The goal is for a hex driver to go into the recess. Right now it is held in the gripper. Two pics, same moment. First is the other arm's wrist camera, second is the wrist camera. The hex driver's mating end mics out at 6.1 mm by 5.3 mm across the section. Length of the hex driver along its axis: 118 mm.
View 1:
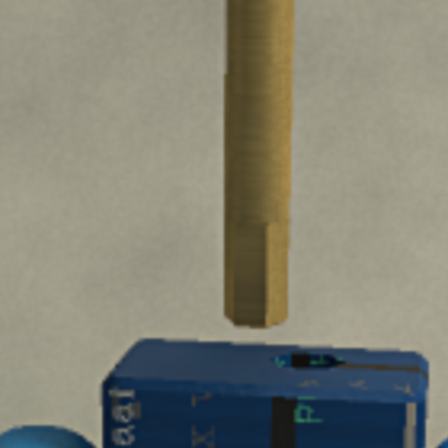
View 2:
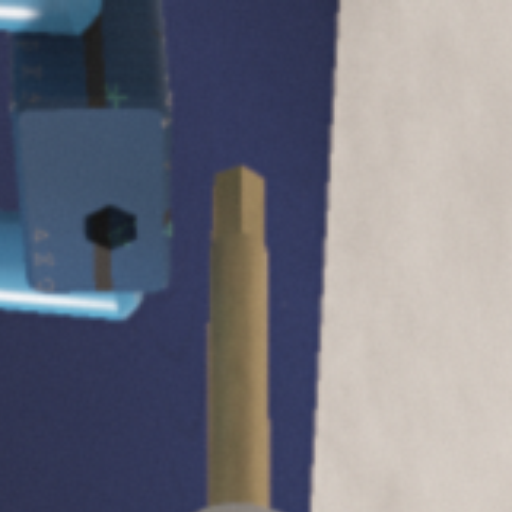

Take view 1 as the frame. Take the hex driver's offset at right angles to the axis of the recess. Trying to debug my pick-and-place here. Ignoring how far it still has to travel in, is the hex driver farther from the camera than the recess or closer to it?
Farther
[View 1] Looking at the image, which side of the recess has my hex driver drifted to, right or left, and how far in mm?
Left, 4.8 mm
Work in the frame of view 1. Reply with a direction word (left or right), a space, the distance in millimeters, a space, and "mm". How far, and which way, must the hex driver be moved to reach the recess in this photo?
right 4.8 mm
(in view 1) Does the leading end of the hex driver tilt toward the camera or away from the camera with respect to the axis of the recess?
away
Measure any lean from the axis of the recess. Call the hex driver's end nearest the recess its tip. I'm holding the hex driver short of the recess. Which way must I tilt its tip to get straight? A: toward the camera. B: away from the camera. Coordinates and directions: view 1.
A
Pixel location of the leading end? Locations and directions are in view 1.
(255, 321)
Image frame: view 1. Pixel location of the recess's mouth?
(307, 361)
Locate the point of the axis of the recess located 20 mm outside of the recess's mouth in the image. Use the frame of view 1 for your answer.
(315, 124)
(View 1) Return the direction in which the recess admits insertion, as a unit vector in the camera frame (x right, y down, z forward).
[-0.03, 0.96, 0.29]
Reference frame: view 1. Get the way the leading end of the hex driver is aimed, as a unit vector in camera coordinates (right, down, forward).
[-0.02, 0.93, 0.36]
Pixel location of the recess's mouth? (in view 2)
(110, 228)
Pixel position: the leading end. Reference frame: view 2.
(237, 185)
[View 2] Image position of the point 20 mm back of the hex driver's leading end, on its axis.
(238, 325)
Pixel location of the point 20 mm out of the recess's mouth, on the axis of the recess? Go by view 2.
(119, 367)
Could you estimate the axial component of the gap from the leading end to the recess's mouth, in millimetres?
0.3
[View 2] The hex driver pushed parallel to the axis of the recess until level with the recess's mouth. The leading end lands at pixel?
(237, 183)
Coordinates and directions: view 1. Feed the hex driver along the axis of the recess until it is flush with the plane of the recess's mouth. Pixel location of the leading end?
(255, 324)
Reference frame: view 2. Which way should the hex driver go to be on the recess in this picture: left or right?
left
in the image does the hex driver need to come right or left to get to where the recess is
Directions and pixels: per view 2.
left
